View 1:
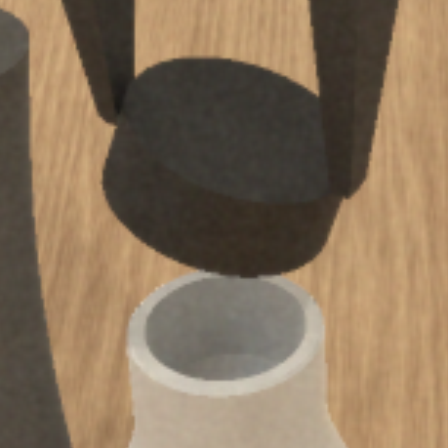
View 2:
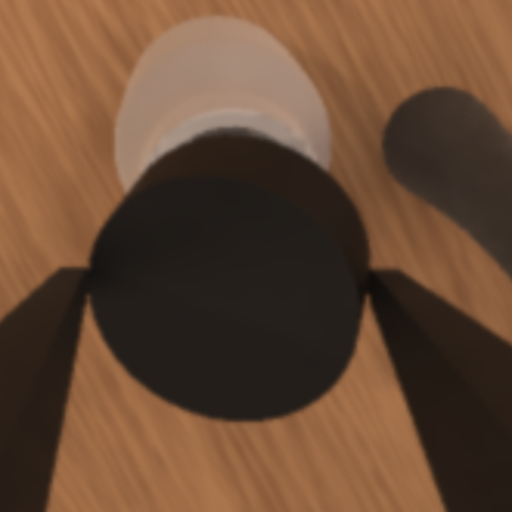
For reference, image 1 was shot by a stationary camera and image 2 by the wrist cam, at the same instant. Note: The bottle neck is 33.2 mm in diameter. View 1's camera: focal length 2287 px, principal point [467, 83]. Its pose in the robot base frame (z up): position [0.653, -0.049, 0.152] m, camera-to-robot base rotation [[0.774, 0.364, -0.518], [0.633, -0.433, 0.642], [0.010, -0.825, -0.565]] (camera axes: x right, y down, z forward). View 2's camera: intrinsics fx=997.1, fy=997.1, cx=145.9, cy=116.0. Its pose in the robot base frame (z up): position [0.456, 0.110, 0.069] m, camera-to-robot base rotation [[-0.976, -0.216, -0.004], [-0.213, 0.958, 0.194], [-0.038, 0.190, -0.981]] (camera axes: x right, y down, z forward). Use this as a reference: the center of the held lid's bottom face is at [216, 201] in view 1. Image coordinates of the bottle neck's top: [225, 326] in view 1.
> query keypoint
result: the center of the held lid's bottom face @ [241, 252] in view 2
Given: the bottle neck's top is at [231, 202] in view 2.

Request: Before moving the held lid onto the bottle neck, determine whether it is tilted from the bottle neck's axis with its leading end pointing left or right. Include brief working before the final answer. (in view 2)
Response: Leading end at [241, 252]
10 mm back along its center line: [226, 285]
If it were straight, that would be at [245, 275]
The difference has a component of 20.4 px left
At about 7.17 px/mm, that's 20.4 / 7.17 = 2.8 mm
Its tail end leans asin(2.8 / 10) = 16° that way, so its leading end points right
So: Right
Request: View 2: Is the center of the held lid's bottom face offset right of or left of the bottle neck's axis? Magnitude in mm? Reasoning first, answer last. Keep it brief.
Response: Leading end at [241, 252], bottle neck at [231, 202]
Gap along the axis ≈ 26.2 mm
Pushed straight on, it lands at [233, 203]
Its miss has a component of 1.6 px right
Scale that way ≈ 5.73 px/mm
Offset = 1.6 / 5.73 = 0.3 mm
So: 0.3 mm right
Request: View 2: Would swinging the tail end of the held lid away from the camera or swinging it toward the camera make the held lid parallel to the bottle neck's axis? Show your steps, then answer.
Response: Leading end at [241, 252]
10 mm back along its center line: [226, 285]
If it were straight, that would be at [245, 275]
The difference has a component of 8.0 px away from the camera
At about 6.81 px/mm, that's 8.0 / 6.81 = 1.2 mm
Its tail end leans asin(1.2 / 10) = 7° that way, so its leading end points toward the camera
So: Toward
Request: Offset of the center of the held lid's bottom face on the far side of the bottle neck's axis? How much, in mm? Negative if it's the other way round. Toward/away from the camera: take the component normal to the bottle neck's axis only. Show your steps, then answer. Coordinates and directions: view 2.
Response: View 2: leading end at [241, 252], bottle neck at [231, 202]
View 1: leading end at [216, 201], bottle neck at [225, 326]
Let g be the gap along the axis, d the offset away from view 2's camera, and s the offset to the right in view 2
s ≈ 0.3 mm
In view 2 it looks 7.5 mm out along the axis: 0.28 g + 0.96 d = 7.5
In view 1 it looks 20.2 mm out along the axis: 0.76 g + 0.59 d + 0.26 s = 20.2
Solving: g = 26.4 mm, d = 0.1 mm
So: 0.1
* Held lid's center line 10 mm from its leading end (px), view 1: [232, 153]
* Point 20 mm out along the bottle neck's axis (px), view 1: [219, 233]
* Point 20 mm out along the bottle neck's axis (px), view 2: [237, 238]
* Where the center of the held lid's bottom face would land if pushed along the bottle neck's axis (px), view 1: [224, 325]
